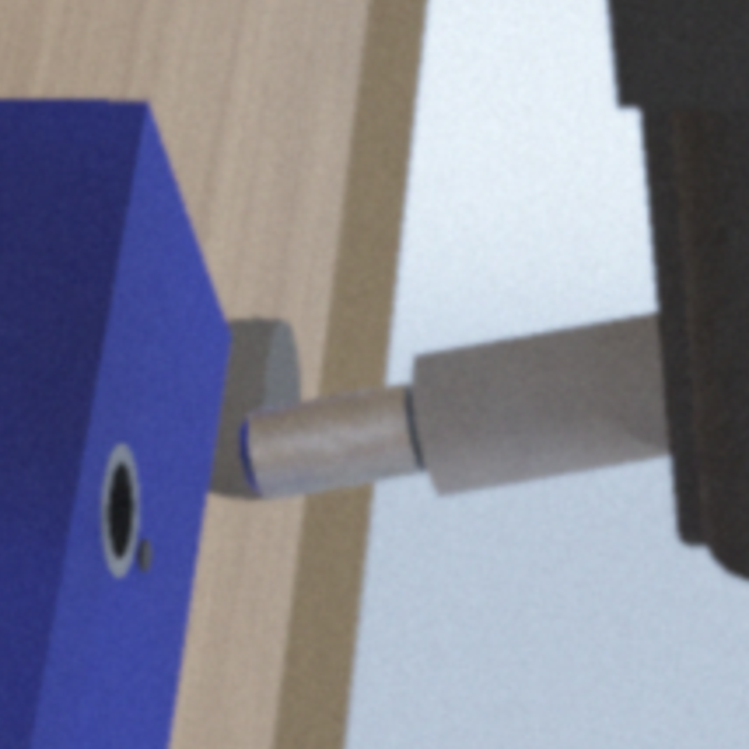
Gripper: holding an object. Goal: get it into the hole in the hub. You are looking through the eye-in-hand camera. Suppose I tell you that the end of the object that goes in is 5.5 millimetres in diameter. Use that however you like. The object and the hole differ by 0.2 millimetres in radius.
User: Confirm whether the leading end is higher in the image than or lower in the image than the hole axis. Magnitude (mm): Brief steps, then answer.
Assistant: Leading end at (248, 457), hole at (120, 510)
Gap along the axis ≈ 8.2 mm
Pushed straight in, it lands at (111, 457)
Its miss has a component of 53.1 px up in the image
Scale that way ≈ 16.71 px/mm
Offset = 53.1 / 16.71 = 3.2 mm
=> higher, 3.2 mm
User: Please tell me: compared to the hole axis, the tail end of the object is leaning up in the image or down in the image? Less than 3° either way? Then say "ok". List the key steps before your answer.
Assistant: Leading end at (248, 457)
20 mm back along its center line: (578, 398)
If it were straight, that would be at (584, 457)
The difference has a component of 58.6 px up in the image
At about 16.84 px/mm, that's 58.6 / 16.84 = 3.5 mm
Its tail end leans asin(3.5 / 20) = 10° that way, so its leading end points down in the image
=> up
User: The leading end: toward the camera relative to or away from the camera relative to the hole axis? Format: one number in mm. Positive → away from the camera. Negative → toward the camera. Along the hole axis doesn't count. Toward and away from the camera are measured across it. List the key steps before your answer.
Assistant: Leading end at (248, 457), hole at (120, 510)
Gap along the axis ≈ 8.2 mm
Pushed straight in, it lands at (111, 457)
Its miss has a component of 9.9 px toward the camera
Scale that way ≈ 4.55 px/mm
Offset = 9.9 / 4.55 = 2.2 mm
=> -2.2
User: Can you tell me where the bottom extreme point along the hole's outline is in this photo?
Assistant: (119, 559)
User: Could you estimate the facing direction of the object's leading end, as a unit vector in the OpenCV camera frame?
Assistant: [-0.98, 0.18, 0.03]
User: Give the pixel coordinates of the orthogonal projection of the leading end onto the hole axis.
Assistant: (256, 510)
